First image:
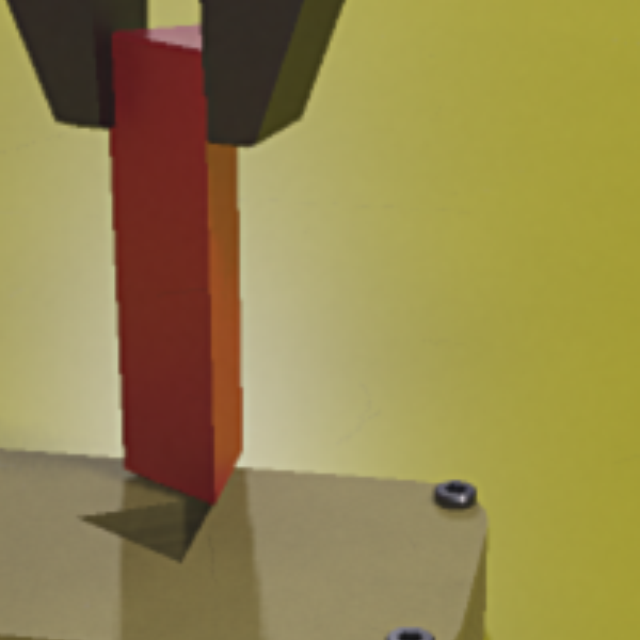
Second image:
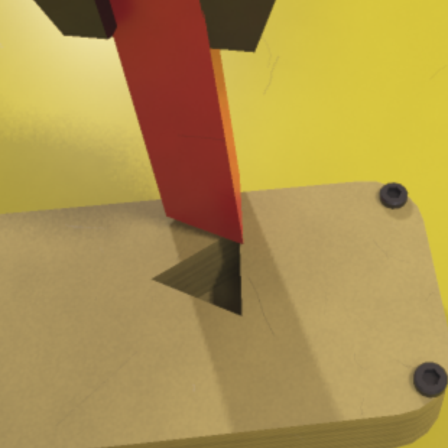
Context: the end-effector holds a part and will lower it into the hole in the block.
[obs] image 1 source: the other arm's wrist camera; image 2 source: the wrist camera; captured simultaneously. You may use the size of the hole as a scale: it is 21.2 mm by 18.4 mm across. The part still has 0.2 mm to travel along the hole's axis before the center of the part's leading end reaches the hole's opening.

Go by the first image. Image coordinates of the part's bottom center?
x=194, y=478

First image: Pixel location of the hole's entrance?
x=158, y=524

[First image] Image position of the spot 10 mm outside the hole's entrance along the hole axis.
x=155, y=460

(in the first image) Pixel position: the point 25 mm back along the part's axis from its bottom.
x=189, y=320

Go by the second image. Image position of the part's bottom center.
x=216, y=213

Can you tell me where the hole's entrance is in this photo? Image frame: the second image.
x=210, y=273

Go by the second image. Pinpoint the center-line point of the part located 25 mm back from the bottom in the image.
x=200, y=136

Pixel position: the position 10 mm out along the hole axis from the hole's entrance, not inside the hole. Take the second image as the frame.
x=203, y=246

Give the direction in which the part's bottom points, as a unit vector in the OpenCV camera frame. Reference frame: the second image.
[0.00, 0.65, 0.76]

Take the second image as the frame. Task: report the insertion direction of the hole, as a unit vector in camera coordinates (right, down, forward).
[0.01, 0.64, 0.77]

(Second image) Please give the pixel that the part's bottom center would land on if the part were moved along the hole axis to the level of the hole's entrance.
x=217, y=213

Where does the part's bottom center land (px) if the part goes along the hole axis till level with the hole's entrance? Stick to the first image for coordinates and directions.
x=194, y=479

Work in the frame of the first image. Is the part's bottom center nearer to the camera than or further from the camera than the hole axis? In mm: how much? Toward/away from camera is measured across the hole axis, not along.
Further, 14.0 mm

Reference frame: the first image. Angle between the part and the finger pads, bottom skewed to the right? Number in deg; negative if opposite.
-0.5

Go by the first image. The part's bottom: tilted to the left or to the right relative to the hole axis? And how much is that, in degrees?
Left, 0.5°

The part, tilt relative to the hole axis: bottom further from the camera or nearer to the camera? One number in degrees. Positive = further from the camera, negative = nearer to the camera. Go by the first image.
-0.2

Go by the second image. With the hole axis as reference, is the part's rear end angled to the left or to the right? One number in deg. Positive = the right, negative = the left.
0.5
